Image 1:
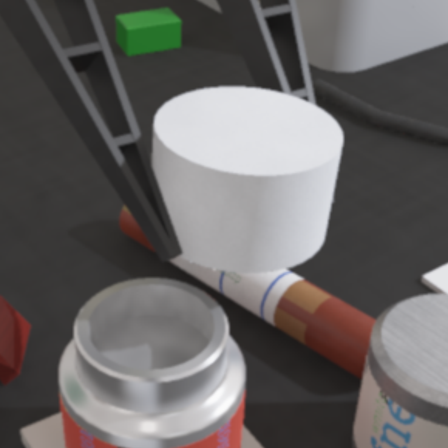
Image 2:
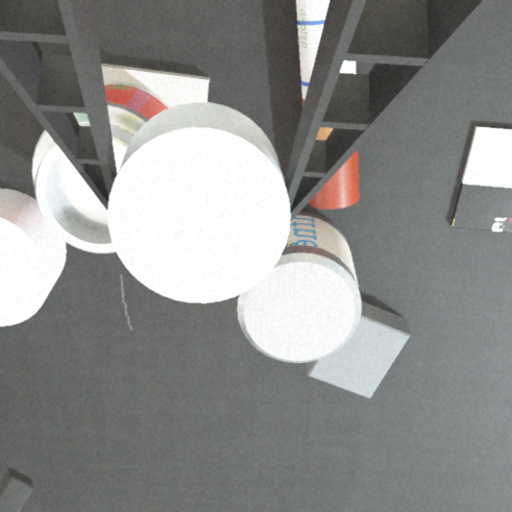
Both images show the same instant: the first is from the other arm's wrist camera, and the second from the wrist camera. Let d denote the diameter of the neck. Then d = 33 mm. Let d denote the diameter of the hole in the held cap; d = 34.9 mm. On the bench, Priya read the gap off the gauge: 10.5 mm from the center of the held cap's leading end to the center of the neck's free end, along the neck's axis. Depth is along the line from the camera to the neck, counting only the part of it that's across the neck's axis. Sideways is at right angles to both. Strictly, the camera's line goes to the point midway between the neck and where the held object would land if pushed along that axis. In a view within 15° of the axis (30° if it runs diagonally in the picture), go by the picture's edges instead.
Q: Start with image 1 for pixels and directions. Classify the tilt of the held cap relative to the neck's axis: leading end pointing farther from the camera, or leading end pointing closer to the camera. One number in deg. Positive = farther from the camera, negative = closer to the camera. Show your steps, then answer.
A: If it were straight, the held cap would be seen about 55° from end-on
It's seen about 57° from end-on
Its tail end leans 57 - 55 = 2° farther from the camera, so its leading end points closer to the camera
Final answer: -2
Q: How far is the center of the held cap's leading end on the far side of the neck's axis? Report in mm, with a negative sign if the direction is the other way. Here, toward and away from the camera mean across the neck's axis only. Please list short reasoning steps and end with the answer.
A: Image 1: leading end at (236, 221), neck at (151, 324)
Image 2: leading end at (200, 186), neck at (95, 196)
Let g be the gap along the axis, d the offset away from image 1's camera, and s the offset to the right in image 1
s ≈ 18.2 mm
In image 1 it looks 22.8 mm out along the axis: 0.74 g + 0.67 d - 0.04 s = 22.8
In image 2 it looks -16.6 mm out along the axis: 0.39 g - 0.92 d + 0.06 s = -16.6
Solving: g = 10.4 mm, d = 23.6 mm
Final answer: +23.6
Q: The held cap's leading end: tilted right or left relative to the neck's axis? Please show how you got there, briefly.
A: Leading end at (236, 221)
20 mm back along its center line: (246, 143)
If it were straight, that would be at (241, 145)
The difference has a component of 5.3 px right
At about 4.72 px/mm, that's 5.3 / 4.72 = 1.1 mm
Its tail end leans asin(1.1 / 20) = 3° that way, so its leading end points left
Final answer: left
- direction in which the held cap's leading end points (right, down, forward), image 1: [-0.05, 0.81, 0.58]
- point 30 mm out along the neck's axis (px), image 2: (68, 239)
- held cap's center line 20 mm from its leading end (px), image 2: (199, 215)
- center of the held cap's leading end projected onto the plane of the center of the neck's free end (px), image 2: (204, 173)
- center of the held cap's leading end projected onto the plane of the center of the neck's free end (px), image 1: (234, 258)
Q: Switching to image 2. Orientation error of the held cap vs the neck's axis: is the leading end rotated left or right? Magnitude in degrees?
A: left, 4 degrees
